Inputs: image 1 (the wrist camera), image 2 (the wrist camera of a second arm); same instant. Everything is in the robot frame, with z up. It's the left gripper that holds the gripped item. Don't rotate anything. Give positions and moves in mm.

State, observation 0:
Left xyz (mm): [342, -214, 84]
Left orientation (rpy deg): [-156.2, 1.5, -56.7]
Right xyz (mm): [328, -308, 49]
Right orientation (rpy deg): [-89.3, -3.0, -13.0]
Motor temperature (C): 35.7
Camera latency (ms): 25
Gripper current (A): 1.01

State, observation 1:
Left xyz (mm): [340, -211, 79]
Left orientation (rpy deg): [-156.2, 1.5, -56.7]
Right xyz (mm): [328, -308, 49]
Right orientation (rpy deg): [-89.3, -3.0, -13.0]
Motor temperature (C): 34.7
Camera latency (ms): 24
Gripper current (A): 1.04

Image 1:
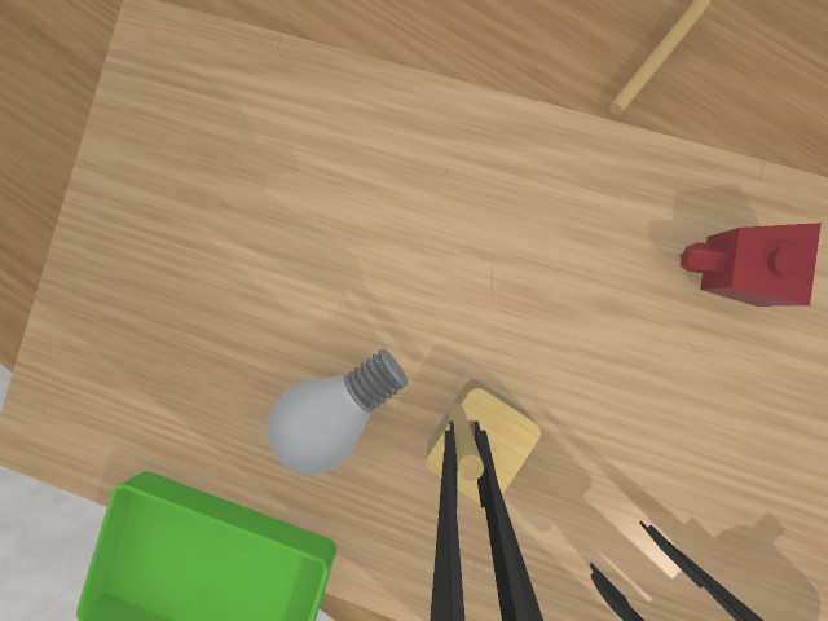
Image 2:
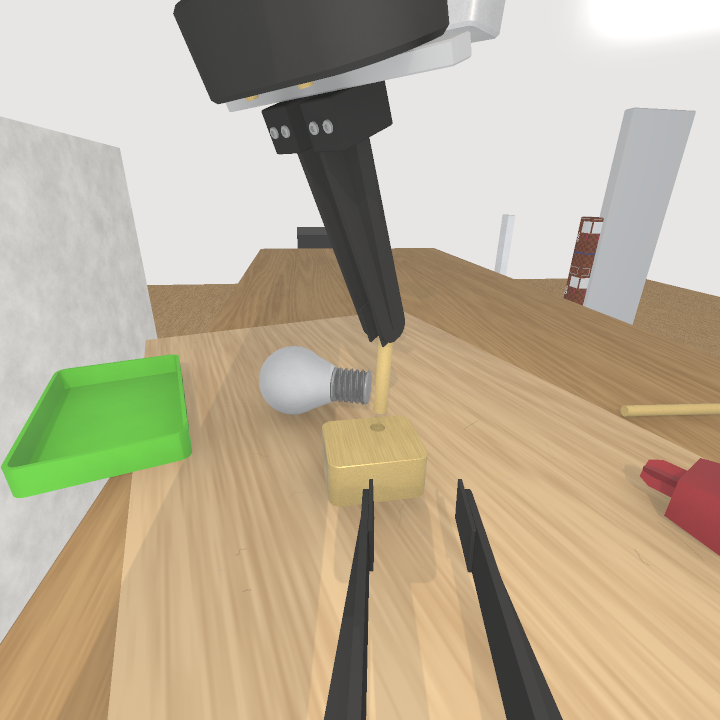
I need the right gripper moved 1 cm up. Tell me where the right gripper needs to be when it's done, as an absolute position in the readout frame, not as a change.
[328, -308, 59]

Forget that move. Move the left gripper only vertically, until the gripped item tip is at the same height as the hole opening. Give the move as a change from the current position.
[0, 0, -4]
